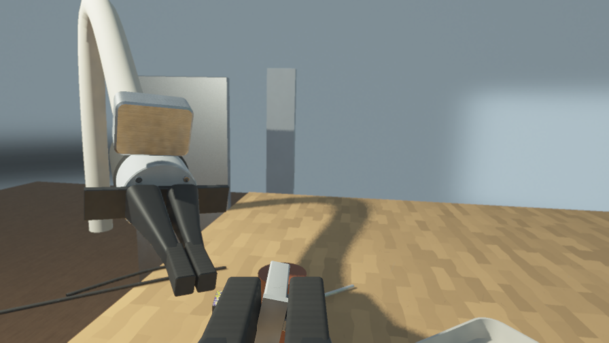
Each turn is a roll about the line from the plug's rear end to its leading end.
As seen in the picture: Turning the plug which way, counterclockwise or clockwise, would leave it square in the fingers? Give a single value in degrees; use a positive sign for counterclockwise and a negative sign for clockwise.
12
